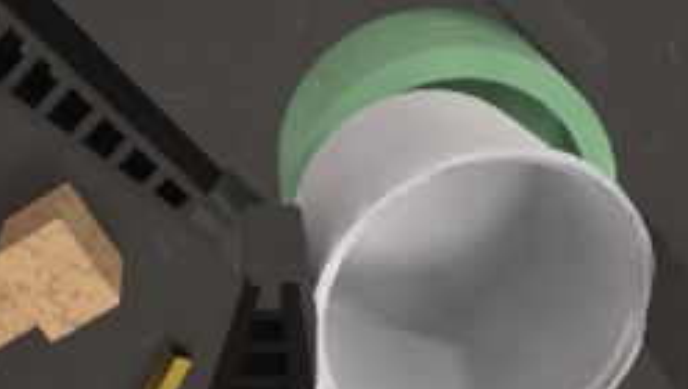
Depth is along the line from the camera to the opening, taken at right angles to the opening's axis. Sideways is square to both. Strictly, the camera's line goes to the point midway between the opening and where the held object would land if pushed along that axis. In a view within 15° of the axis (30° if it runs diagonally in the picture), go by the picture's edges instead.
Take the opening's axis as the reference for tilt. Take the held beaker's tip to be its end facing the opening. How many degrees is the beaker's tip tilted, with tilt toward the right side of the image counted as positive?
-5°

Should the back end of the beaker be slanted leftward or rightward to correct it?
It should be slanted leftward.

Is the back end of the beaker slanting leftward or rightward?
It slants rightward.

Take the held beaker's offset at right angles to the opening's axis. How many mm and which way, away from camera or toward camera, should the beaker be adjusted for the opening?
3.9 mm away from the camera.

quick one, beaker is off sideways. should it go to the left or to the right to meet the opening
to the right

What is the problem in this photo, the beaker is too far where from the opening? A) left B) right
A

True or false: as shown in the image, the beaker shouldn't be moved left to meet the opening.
True
